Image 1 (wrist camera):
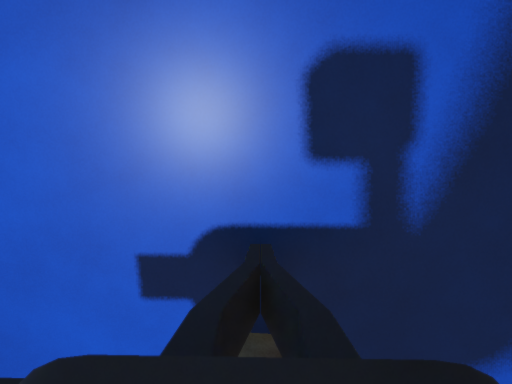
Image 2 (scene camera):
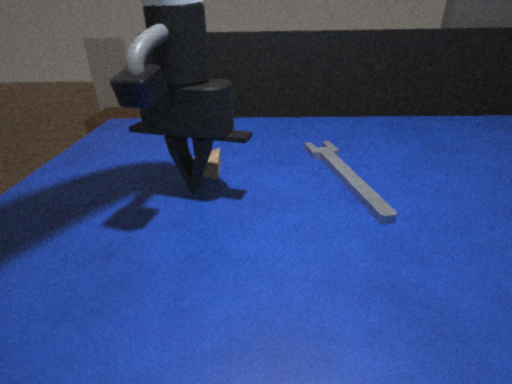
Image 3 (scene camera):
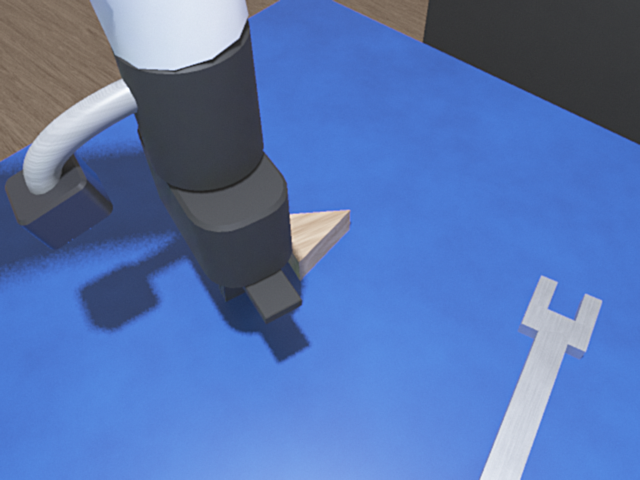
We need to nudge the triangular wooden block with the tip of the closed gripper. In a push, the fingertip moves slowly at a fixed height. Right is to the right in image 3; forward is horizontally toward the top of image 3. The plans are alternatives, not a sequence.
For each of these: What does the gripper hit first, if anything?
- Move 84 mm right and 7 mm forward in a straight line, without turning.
The triangular wooden block
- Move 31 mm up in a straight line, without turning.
Nothing
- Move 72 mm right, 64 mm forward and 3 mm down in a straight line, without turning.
The triangular wooden block
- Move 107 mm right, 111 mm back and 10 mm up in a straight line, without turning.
Nothing
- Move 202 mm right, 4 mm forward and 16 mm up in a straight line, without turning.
The triangular wooden block
